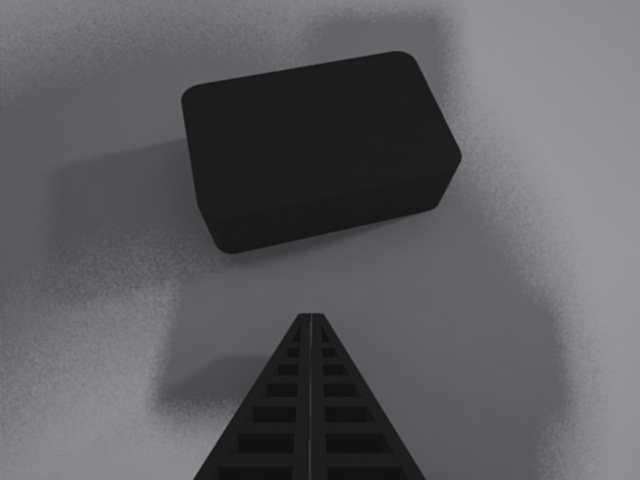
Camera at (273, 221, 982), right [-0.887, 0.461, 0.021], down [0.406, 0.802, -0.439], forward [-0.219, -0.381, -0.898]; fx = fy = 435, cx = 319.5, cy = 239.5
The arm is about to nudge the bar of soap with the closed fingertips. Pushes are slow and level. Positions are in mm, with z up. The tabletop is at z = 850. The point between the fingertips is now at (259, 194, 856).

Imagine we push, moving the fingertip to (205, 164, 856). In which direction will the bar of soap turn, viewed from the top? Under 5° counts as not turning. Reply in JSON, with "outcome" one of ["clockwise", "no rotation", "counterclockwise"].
{"outcome": "counterclockwise"}
